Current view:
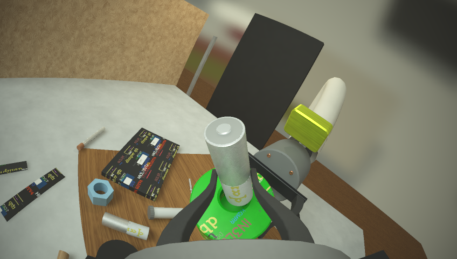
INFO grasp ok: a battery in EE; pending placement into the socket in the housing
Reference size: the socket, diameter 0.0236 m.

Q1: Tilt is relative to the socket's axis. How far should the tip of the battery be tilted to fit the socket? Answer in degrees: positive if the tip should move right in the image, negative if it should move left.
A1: -12°
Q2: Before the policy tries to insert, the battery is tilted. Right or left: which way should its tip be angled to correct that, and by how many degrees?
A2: Left, 12 degrees
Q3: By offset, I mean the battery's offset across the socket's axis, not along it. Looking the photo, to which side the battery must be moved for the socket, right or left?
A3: Left
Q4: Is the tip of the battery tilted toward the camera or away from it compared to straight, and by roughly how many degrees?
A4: Toward the camera, 3°
